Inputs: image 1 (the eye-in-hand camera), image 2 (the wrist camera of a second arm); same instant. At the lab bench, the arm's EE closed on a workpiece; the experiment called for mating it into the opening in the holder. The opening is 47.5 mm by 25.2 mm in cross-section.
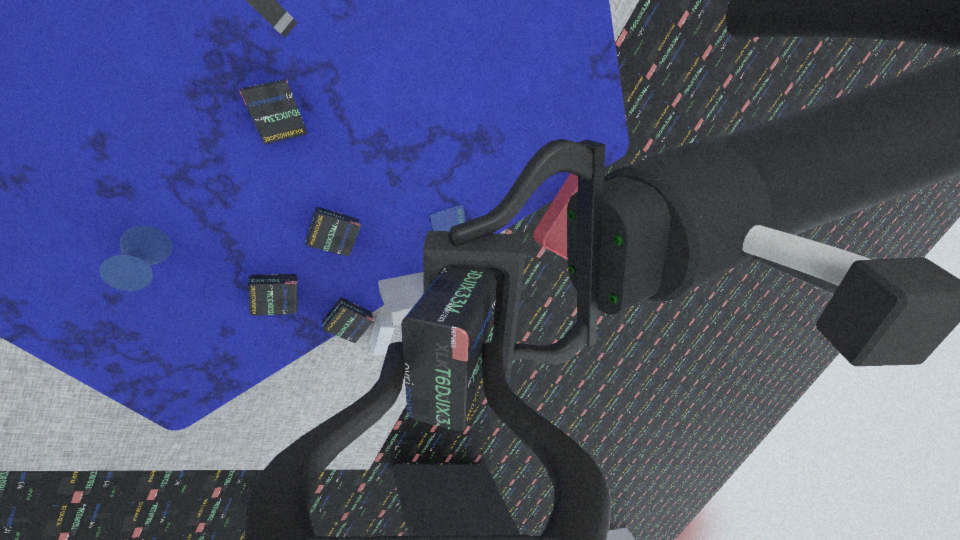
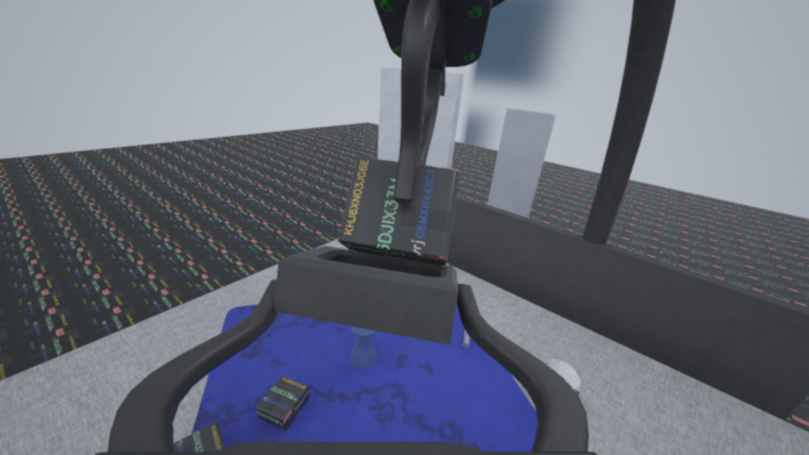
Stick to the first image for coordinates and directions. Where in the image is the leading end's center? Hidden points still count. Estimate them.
[467, 317]
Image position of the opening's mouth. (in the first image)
[471, 318]
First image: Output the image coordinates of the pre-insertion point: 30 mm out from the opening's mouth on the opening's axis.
[471, 369]
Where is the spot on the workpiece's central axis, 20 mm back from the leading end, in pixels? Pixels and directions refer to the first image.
[451, 347]
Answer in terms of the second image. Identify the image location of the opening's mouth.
[384, 261]
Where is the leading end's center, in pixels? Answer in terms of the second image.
[393, 254]
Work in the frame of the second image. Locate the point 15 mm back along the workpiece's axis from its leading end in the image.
[400, 219]
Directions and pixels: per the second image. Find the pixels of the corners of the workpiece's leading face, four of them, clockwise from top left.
[336, 240], [446, 258], [444, 266], [349, 250]
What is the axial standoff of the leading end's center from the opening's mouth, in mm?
4
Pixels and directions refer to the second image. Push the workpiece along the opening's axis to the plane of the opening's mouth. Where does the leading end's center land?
[392, 262]
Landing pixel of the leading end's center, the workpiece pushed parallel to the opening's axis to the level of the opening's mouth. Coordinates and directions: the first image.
[467, 312]
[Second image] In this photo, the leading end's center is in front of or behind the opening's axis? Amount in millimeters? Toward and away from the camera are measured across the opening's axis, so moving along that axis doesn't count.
1 mm behind
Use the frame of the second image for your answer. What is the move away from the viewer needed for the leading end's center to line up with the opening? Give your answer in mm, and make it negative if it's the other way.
-1
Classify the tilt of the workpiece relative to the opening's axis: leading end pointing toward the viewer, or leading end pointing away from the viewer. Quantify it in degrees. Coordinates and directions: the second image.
17° toward
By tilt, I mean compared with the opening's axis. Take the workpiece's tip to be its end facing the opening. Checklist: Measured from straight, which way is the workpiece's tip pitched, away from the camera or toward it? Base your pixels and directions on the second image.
The tip is pitched 17° toward the camera.
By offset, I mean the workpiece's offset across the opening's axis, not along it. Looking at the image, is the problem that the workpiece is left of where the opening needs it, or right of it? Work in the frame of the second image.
It's right of it.
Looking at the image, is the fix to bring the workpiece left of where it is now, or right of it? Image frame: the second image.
The fix is to bring it left.
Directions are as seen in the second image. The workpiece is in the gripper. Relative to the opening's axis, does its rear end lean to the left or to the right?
Right
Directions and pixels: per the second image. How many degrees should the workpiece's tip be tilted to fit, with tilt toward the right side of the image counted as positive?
3°
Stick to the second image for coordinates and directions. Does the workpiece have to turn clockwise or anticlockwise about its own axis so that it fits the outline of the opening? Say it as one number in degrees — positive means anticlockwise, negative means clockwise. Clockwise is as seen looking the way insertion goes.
-1
